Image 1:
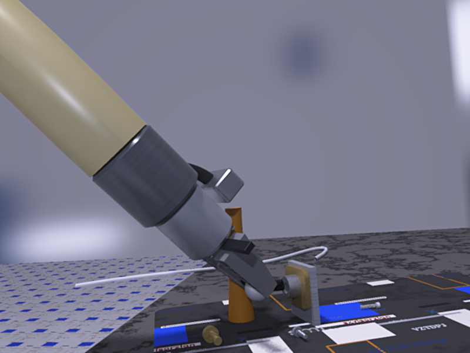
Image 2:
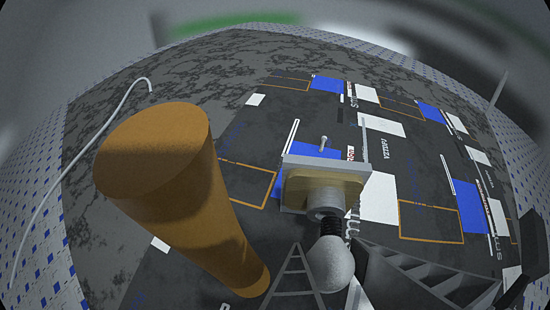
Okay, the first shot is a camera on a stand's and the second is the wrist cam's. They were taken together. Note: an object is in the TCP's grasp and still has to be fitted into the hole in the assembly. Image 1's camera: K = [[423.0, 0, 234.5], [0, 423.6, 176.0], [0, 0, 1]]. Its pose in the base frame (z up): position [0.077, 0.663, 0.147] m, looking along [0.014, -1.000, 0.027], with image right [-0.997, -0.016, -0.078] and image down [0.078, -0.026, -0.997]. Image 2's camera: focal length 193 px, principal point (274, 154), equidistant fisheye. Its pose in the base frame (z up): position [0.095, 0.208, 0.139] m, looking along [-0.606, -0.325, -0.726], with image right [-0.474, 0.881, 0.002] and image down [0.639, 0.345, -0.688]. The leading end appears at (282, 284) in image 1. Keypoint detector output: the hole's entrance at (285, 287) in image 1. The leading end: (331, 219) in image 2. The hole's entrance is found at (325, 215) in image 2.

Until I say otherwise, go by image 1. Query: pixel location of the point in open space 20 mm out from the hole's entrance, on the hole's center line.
(267, 290)
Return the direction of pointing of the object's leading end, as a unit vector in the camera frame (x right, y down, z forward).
[0.96, -0.05, 0.28]
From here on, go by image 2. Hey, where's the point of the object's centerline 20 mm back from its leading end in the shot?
(329, 253)
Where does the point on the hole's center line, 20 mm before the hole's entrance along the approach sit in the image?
(325, 248)
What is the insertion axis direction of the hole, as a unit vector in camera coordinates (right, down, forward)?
[0.15, -0.72, 0.68]
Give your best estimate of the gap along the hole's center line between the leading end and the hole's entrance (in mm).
4.0
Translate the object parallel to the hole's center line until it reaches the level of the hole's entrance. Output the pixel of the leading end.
(331, 213)
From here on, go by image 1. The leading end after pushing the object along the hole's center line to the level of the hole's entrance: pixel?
(285, 284)
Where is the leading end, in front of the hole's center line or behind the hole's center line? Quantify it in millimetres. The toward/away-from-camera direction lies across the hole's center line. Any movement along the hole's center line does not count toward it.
3.3 mm in front
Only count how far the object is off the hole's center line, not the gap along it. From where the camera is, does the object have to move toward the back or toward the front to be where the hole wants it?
back
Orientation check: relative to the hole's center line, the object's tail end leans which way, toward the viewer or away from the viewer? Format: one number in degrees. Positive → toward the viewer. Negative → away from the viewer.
-2
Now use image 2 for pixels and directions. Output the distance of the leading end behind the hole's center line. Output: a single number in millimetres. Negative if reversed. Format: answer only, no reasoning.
-3.1
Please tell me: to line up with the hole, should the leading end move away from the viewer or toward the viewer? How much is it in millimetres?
3.1 mm away
